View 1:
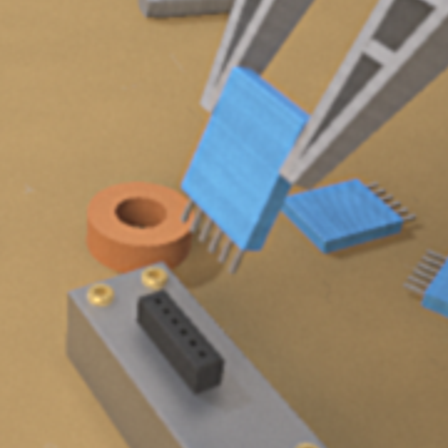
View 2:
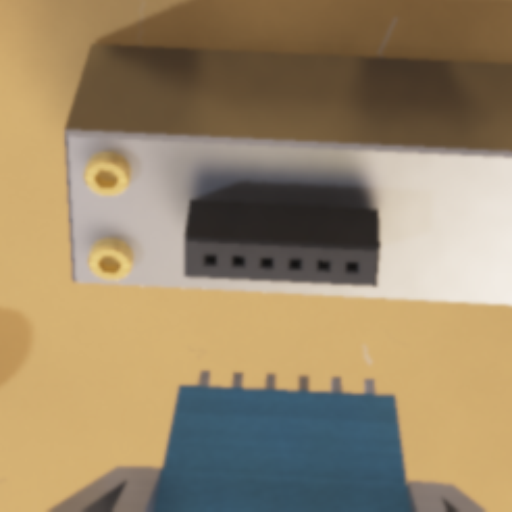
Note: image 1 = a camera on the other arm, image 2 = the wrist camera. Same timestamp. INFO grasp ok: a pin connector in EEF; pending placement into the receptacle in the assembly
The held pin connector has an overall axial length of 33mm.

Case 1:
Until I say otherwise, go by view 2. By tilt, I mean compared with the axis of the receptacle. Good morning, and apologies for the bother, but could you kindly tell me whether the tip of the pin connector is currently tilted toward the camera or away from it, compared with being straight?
Away

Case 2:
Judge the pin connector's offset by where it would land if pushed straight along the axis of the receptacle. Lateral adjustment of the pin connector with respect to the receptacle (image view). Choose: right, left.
Left

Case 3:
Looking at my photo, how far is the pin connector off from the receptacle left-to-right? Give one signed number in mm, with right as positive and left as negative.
+1.4 mm

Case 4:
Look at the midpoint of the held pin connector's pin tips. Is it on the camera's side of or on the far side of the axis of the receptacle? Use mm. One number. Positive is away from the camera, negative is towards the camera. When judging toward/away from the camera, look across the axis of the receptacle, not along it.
-3.2

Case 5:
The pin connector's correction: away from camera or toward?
Away from the camera.
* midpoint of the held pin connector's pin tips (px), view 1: (206, 245)
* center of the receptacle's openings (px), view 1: (180, 326)
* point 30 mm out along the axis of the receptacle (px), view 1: (193, 208)
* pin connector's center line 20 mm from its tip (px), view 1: (247, 157)
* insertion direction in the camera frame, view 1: [-0.06, 0.83, 0.56]
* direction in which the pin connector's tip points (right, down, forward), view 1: [-0.36, 0.85, 0.38]
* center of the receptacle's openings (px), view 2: (281, 264)
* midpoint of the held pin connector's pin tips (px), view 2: (287, 379)
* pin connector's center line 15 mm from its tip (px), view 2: (284, 456)
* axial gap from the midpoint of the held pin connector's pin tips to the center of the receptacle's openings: 20.9 mm
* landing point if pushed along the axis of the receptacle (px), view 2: (293, 244)
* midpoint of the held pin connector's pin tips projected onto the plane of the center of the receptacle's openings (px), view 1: (196, 325)

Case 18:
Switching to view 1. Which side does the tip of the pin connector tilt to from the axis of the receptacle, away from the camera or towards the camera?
towards

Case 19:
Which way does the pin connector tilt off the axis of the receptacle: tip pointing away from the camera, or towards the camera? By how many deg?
11.6° towards
